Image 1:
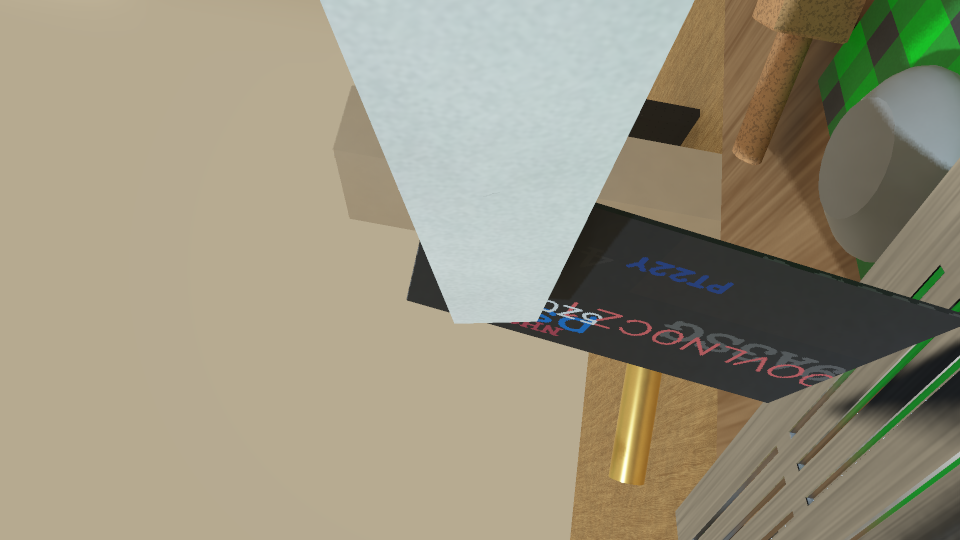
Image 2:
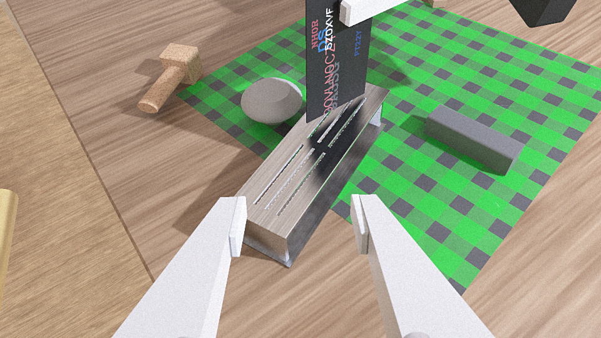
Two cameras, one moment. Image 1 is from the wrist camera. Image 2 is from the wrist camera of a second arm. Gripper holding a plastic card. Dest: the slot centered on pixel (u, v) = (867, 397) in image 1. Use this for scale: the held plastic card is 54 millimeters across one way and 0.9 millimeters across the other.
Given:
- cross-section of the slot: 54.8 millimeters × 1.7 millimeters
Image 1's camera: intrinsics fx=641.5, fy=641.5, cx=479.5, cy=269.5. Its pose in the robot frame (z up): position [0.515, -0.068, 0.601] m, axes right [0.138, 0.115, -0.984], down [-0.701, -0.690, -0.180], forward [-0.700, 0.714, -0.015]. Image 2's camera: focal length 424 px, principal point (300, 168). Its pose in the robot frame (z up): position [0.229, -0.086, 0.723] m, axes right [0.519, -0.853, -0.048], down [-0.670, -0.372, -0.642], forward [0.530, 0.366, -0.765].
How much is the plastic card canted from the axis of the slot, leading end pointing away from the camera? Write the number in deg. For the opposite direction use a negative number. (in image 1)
4
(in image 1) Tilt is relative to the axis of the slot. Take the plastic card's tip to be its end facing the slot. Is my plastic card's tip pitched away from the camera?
Yes.
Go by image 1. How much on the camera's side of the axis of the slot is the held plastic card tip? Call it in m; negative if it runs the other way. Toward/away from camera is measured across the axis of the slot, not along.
0.001
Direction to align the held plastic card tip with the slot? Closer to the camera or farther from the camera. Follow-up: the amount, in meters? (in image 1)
farther, 0.001 m
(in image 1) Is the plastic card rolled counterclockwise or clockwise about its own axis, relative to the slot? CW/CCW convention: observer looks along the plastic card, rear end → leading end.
clockwise
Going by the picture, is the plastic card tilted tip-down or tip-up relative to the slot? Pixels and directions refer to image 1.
tip-down
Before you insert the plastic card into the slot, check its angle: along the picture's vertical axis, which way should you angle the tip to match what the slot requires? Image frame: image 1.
Up
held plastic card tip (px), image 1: (851, 368)
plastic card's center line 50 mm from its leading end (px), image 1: (605, 296)
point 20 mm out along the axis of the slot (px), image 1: (765, 379)
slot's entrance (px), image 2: (338, 117)
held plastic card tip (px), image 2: (336, 107)
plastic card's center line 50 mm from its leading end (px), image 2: (340, 40)
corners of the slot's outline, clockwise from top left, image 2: (354, 94), (356, 95), (320, 142), (317, 141)
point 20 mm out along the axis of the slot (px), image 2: (338, 94)
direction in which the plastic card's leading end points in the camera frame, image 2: [0.02, 0.72, 0.69]
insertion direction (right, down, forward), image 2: [0.05, 0.64, 0.77]
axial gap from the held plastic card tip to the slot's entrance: 0.004 m
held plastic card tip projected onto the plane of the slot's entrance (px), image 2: (336, 112)
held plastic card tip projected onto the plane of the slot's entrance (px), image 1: (872, 372)
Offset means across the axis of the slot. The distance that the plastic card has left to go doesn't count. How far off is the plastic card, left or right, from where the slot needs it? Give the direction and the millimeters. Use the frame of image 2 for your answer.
1 mm left
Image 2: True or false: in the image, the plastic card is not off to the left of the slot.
False
